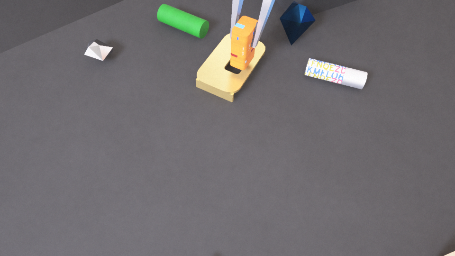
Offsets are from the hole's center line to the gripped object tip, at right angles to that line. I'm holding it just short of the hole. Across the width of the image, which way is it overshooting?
To the right.
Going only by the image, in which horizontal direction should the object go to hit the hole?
Leftward
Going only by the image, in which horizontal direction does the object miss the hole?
Rightward
